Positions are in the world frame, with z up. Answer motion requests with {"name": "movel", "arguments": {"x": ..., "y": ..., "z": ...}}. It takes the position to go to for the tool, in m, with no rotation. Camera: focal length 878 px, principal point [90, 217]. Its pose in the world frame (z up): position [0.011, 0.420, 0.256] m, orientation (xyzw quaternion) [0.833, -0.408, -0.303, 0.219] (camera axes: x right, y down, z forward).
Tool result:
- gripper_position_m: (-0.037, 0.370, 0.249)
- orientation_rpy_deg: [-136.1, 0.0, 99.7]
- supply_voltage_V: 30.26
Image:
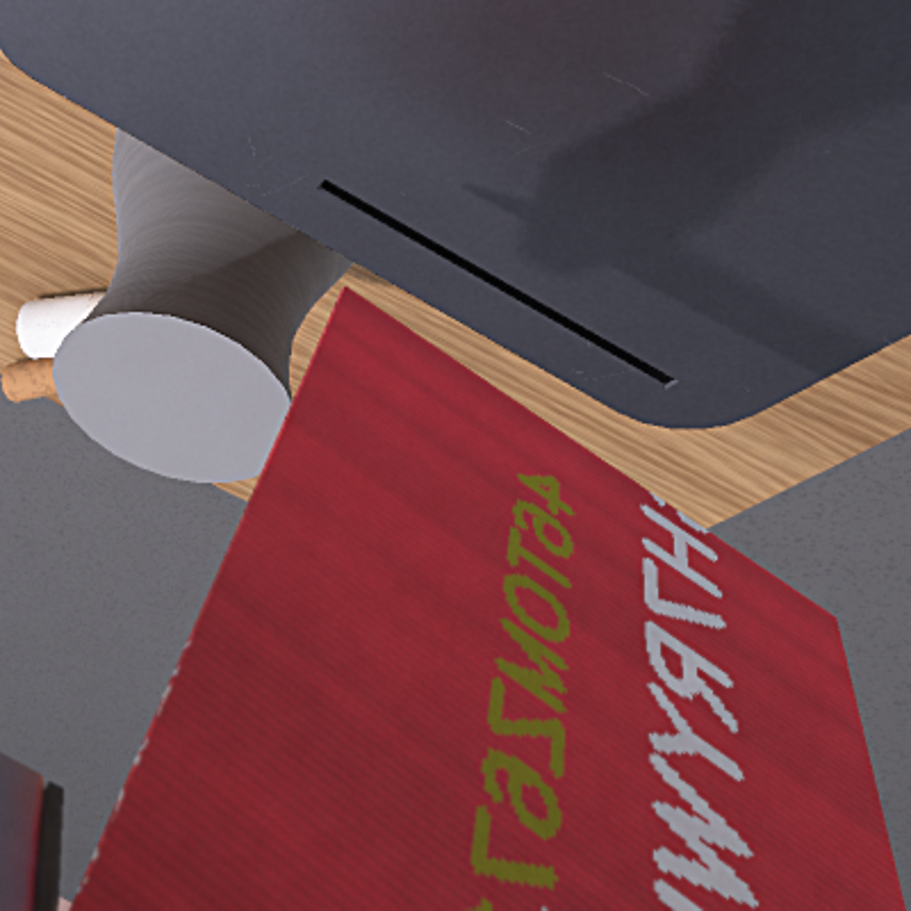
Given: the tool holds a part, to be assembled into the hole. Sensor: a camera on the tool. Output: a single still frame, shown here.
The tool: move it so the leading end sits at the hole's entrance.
{"name": "movel", "arguments": {"x": -0.048, "y": 0.368, "z": 0.215}}

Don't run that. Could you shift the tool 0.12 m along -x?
{"name": "movel", "arguments": {"x": -0.157, "y": 0.370, "z": 0.249}}
